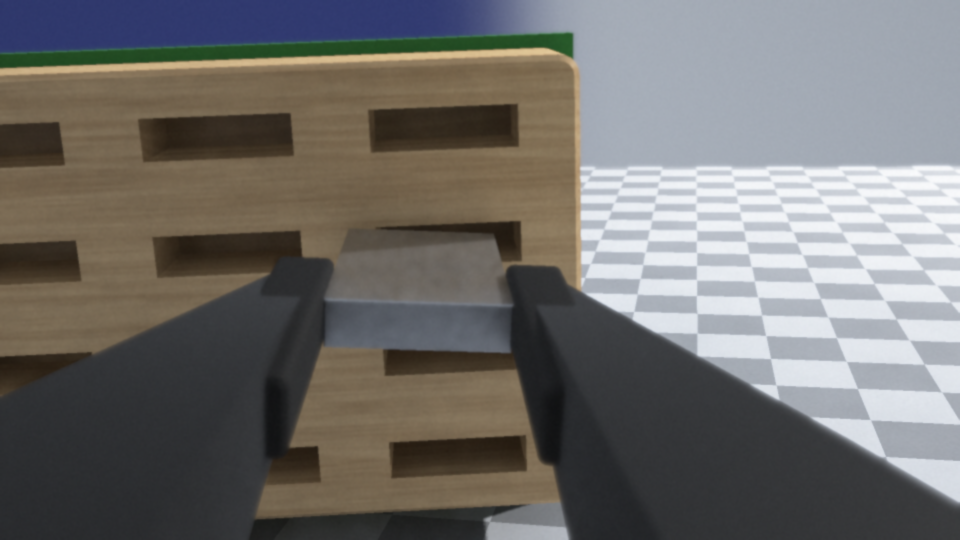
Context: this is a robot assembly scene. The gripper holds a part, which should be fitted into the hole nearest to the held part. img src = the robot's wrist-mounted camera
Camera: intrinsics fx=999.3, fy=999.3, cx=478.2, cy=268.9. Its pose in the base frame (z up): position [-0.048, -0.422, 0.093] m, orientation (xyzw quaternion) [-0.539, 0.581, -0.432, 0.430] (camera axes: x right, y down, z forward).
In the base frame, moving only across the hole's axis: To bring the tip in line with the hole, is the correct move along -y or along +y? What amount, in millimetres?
4.4 mm -y
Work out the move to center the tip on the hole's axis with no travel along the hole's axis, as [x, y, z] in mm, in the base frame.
[0.0, -4.4, -0.1]
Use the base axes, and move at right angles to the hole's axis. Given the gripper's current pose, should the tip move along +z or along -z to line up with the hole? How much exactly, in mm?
0.1 mm -z
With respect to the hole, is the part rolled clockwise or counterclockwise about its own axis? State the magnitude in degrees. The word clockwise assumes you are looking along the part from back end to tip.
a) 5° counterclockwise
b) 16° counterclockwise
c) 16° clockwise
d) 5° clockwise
d
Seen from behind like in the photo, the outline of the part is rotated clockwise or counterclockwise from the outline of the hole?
clockwise
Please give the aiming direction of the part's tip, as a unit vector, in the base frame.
[1.00, 0.00, 0.00]
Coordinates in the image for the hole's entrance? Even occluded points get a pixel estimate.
[449, 244]
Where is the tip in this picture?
[420, 249]
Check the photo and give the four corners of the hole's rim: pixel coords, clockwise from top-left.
[375, 227], [520, 220], [521, 261], [377, 267]
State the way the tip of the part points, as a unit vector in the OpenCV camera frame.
[-0.05, -0.25, 0.97]
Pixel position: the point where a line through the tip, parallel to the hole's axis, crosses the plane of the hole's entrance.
[420, 245]
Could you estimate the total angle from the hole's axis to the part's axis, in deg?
0
